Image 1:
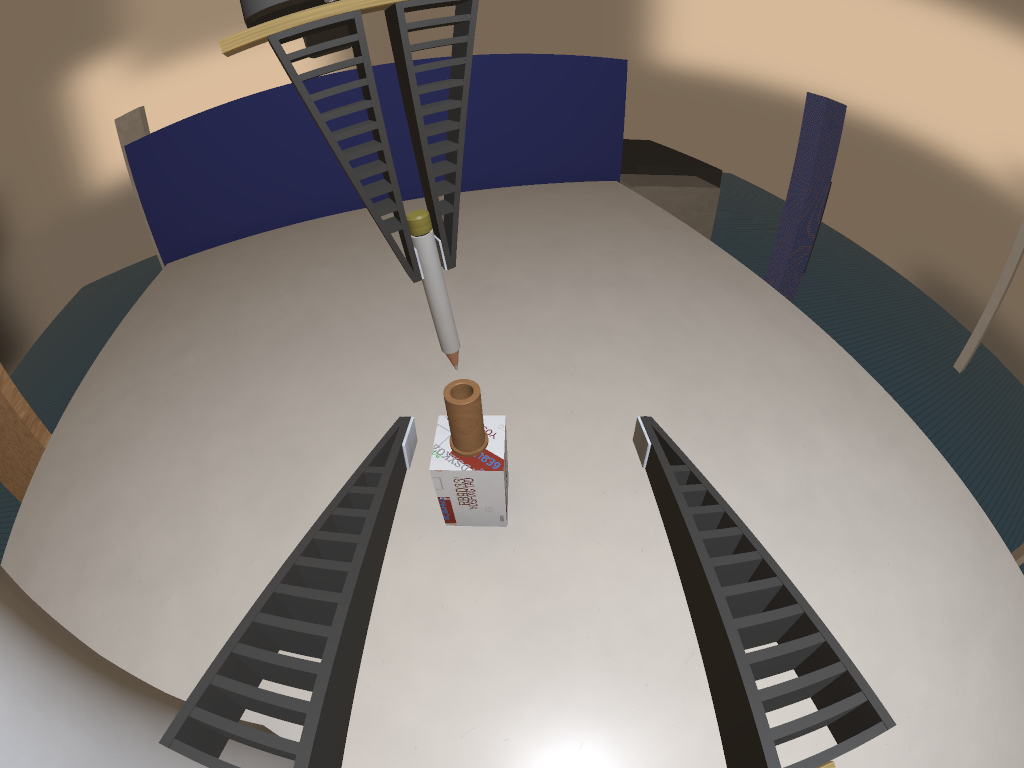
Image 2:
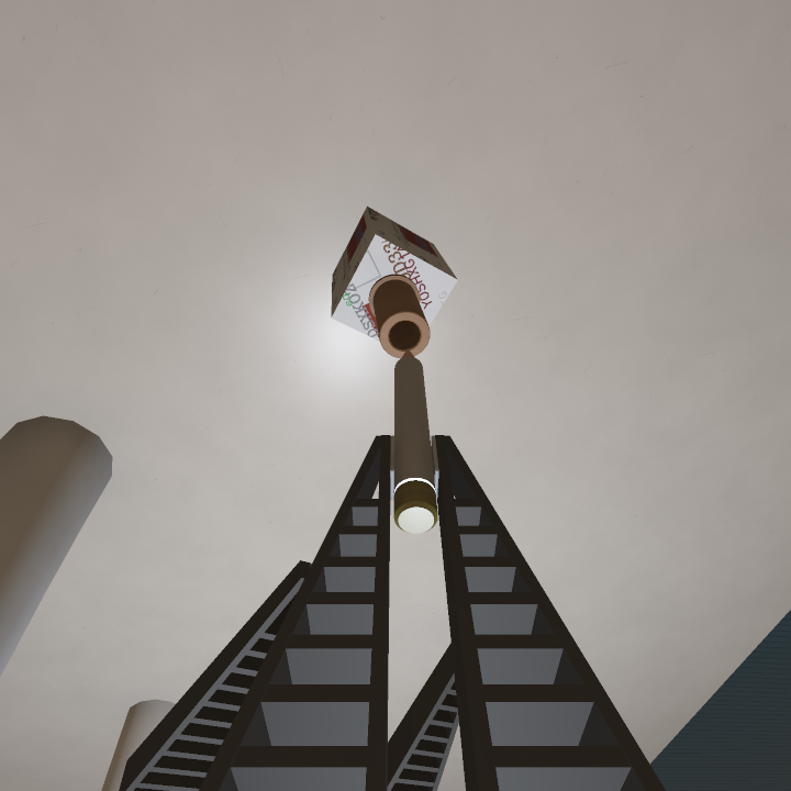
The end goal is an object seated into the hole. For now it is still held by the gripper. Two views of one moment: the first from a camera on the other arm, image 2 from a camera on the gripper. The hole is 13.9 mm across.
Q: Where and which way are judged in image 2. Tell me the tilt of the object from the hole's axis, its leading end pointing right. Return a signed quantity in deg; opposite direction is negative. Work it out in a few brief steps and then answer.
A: Leading end at [407, 350]
50 mm back along its center line: [411, 417]
If it were straight, that would be at [426, 416]
The difference has a component of 15.3 px left
At about 3.12 px/mm, that's 15.3 / 3.12 = 4.9 mm
Its rear end leans asin(4.9 / 50) = 6° that way, so its leading end points right
Final answer: 6
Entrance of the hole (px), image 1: [461, 390]
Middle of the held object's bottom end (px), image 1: [456, 369]
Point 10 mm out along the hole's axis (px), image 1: [459, 378]
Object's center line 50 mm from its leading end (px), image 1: [437, 297]
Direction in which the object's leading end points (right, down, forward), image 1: [0.11, 0.69, 0.71]
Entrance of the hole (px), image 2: [405, 335]
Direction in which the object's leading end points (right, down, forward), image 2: [0.00, -0.51, 0.86]
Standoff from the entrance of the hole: 16.5 mm
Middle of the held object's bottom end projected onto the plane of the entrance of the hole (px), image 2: [403, 333]
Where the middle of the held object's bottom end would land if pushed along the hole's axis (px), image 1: [459, 390]
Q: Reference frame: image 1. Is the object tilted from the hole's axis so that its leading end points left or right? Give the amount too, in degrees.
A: Right, 5°
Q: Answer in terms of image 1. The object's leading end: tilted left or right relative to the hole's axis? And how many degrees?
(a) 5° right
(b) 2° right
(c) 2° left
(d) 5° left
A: a
